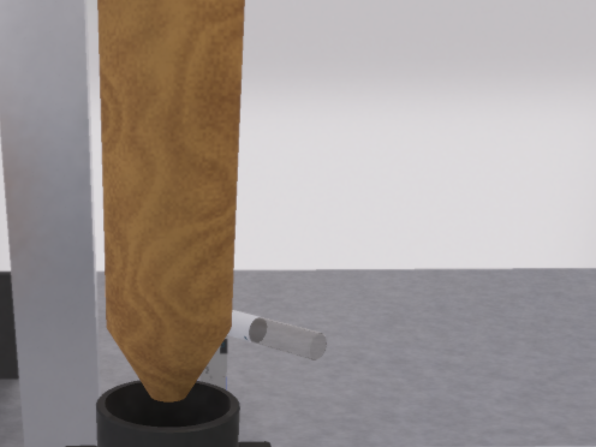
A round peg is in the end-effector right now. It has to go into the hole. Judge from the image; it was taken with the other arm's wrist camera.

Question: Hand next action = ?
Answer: It's lined up and straight, so slide it straight in.
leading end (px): (168, 395)
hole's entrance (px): (167, 402)
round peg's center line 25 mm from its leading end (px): (169, 281)
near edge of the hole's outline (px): (167, 427)
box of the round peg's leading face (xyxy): [150, 388, 186, 401]
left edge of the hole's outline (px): (104, 401)
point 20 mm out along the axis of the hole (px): (168, 312)
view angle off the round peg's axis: 69 degrees
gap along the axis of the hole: 0.1 cm
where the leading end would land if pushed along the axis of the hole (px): (168, 401)
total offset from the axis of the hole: 0.0 cm
